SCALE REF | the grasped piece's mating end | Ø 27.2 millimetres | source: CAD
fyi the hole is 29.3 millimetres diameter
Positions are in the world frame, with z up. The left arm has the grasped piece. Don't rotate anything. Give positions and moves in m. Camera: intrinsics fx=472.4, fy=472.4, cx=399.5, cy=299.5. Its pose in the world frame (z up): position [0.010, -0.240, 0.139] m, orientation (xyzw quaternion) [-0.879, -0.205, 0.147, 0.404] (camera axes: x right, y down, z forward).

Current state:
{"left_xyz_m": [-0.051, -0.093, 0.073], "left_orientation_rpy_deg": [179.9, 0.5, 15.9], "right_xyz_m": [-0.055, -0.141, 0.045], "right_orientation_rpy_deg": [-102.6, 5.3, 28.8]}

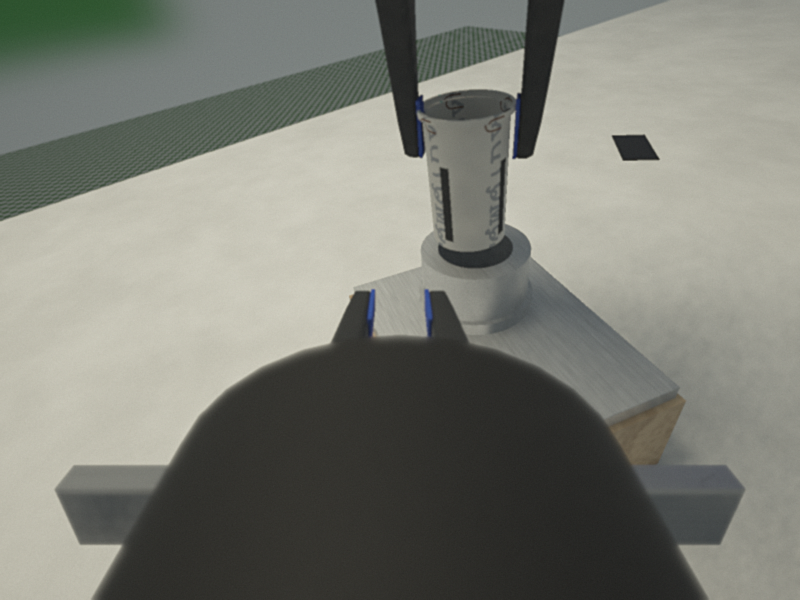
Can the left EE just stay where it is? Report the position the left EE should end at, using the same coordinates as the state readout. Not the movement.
[-0.051, -0.093, 0.073]
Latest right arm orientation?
[-102.6, 5.3, 28.8]
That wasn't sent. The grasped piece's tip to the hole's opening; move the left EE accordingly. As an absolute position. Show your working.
Now at [-0.051, -0.093, 0.073]
Move by [0.003, -0.001, -0.006]
x: -0.051 + 0.003 = -0.048
y: -0.093 - 0.001 = -0.094
z: 0.073 - 0.006 = 0.067
Final answer: [-0.048, -0.094, 0.067]
